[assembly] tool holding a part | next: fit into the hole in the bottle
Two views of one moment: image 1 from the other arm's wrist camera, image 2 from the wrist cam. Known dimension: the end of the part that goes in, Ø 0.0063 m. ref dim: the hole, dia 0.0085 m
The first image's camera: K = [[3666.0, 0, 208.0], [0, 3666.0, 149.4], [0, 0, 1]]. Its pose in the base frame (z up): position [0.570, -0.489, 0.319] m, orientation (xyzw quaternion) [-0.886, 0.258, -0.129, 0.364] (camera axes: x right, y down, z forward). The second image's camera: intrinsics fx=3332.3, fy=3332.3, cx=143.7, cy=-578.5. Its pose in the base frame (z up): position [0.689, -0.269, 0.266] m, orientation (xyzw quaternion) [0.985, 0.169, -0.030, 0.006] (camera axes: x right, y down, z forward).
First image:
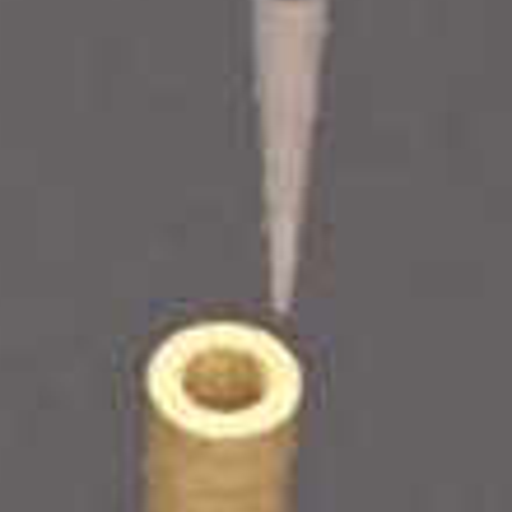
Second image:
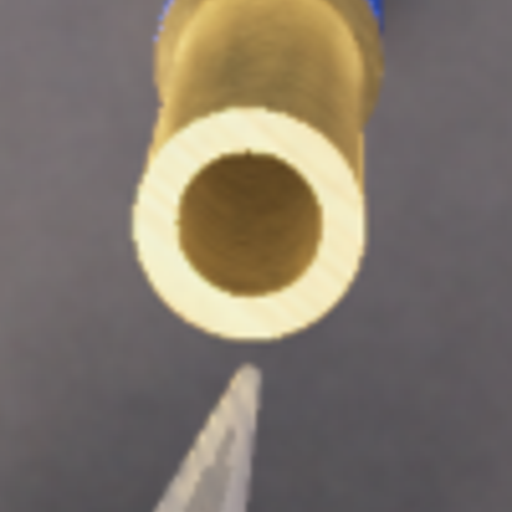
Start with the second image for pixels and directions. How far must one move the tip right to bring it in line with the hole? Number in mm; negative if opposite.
-0.3
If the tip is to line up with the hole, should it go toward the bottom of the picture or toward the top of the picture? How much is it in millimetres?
Up, 5.1 mm
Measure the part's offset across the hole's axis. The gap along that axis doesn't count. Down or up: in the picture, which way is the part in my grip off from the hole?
down
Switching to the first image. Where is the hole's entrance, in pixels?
(224, 380)
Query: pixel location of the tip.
(281, 308)
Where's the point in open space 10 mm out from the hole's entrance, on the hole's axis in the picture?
(229, 303)
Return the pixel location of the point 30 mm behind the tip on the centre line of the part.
(287, 67)
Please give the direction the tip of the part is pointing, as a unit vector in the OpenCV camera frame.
[0.00, 0.67, 0.74]
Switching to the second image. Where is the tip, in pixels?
(248, 377)
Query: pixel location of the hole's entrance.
(249, 223)
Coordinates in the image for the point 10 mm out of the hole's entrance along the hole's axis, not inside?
(244, 268)
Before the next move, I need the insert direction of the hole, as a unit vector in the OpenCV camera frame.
[0.06, 0.00, 1.00]
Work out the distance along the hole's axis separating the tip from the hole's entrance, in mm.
12.5 mm
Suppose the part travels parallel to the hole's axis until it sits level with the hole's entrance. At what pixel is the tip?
(255, 314)
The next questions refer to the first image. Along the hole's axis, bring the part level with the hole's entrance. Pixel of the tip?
(273, 405)
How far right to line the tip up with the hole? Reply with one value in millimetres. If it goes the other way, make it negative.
-4.5
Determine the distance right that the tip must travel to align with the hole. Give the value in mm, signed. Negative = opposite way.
-4.5
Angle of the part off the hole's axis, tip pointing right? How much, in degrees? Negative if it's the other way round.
2
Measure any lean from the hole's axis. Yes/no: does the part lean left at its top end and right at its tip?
yes
